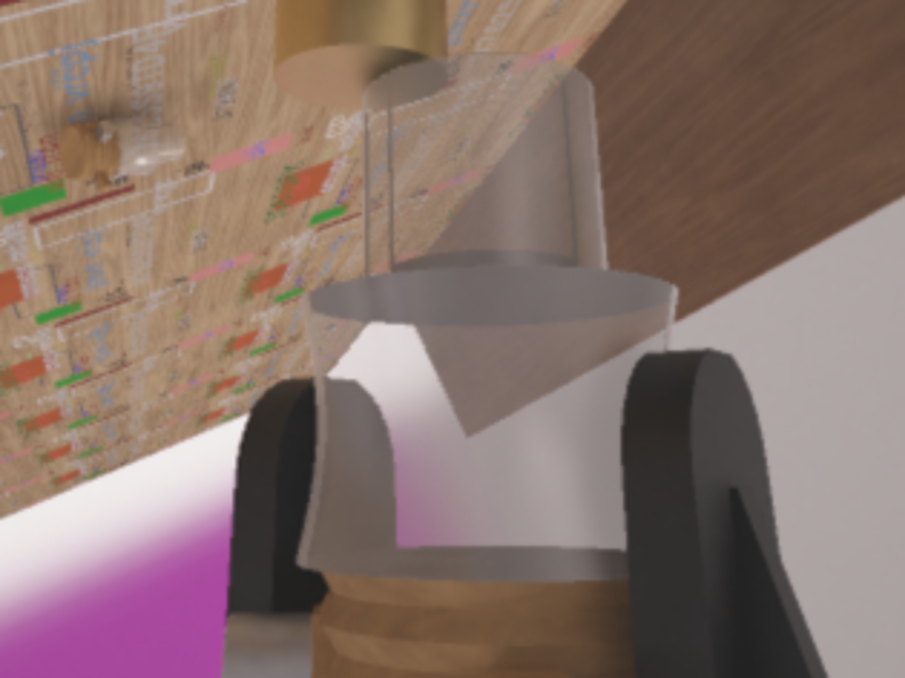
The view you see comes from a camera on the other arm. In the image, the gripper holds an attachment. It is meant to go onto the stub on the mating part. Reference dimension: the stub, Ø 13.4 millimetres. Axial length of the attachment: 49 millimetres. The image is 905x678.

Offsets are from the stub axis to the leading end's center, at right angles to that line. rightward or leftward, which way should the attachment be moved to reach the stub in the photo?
leftward
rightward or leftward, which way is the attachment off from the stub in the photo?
rightward
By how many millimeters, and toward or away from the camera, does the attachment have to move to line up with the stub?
3 mm toward the camera.
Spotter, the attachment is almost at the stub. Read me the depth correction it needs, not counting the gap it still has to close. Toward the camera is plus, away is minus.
+3 mm
